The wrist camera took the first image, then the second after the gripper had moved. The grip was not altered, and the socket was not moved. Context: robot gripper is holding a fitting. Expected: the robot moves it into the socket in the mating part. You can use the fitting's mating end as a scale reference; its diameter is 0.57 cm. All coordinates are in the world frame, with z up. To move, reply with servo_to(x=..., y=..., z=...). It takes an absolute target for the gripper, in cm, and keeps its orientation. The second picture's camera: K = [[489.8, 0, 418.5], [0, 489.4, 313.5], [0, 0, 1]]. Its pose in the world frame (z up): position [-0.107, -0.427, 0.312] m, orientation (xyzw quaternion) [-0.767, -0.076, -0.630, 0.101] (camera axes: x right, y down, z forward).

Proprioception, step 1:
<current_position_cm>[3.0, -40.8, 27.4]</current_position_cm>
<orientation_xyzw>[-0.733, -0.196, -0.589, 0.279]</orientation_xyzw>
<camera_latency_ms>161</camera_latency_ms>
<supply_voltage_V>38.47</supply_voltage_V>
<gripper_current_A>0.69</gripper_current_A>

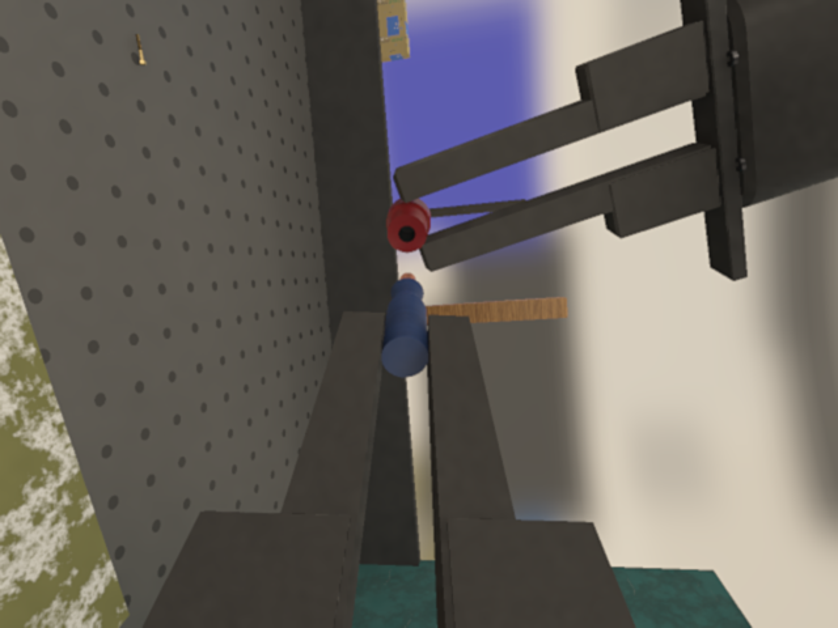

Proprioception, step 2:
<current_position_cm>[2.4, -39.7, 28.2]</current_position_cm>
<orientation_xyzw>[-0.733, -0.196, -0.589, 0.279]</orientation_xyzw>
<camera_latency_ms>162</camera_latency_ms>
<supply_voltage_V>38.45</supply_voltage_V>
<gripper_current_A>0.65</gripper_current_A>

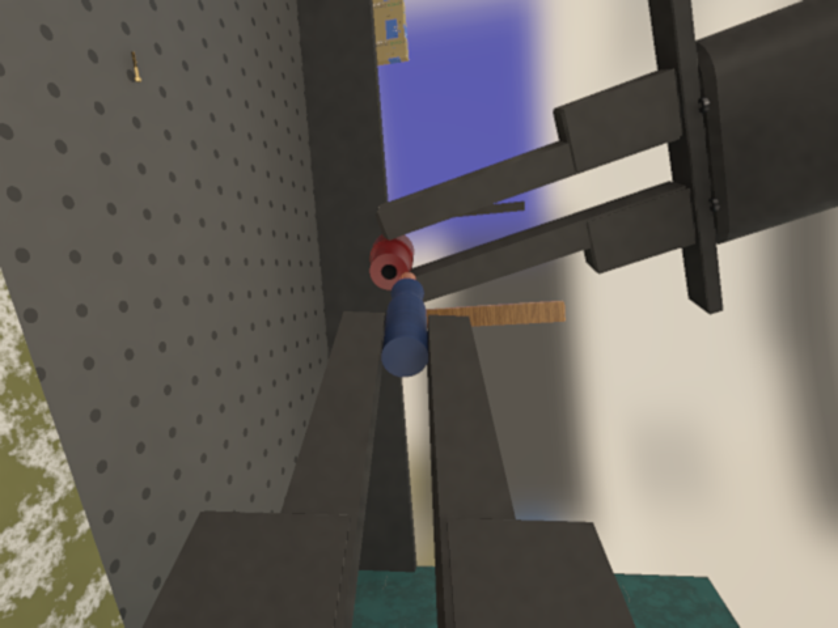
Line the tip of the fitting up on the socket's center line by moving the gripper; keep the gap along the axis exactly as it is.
servo_to(x=2.1, y=-39.5, z=27.6)

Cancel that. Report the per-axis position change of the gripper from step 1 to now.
[-0.6, 1.1, 0.8]

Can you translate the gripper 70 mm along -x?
servo_to(x=-4.6, y=-39.7, z=28.2)
